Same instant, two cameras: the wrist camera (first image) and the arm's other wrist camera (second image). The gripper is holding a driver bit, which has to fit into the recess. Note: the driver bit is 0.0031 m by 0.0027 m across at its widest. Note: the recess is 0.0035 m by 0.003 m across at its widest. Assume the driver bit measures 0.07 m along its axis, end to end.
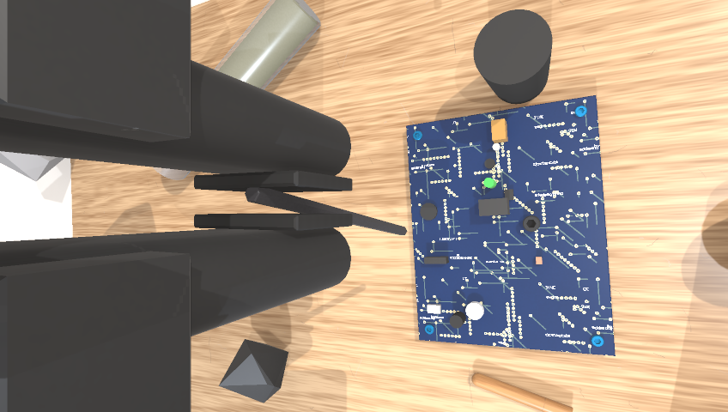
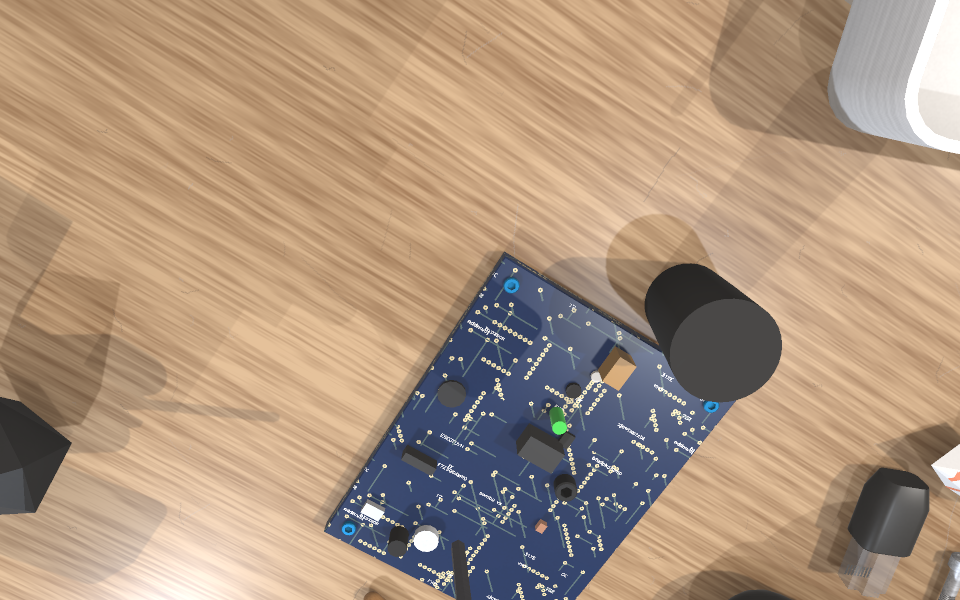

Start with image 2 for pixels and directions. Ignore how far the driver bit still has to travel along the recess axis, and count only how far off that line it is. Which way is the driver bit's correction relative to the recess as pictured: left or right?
Right
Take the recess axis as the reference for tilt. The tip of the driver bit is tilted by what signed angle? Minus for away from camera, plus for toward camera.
-6°
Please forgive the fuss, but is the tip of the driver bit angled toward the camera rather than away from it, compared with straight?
No
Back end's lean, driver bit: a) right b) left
a
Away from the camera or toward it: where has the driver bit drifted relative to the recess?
Toward it
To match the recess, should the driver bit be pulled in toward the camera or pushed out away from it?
Pushed out
